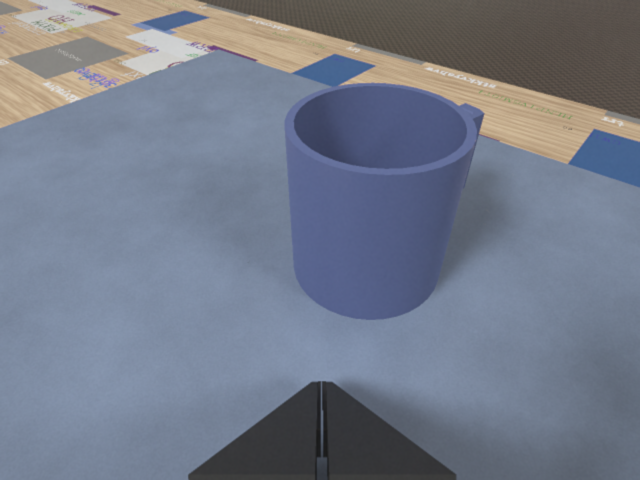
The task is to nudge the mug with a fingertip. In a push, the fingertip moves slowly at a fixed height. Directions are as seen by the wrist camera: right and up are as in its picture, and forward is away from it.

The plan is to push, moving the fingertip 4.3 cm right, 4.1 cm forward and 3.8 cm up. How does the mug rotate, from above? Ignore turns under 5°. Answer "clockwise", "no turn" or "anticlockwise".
anticlockwise

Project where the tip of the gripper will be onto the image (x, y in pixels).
(418, 276)

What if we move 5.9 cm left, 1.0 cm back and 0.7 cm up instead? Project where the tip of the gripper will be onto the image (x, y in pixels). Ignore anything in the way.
(143, 382)

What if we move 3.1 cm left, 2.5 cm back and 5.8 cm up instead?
(216, 225)

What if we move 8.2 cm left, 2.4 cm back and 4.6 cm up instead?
(46, 267)

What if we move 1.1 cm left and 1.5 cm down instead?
(289, 435)

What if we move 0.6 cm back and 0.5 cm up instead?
(321, 384)
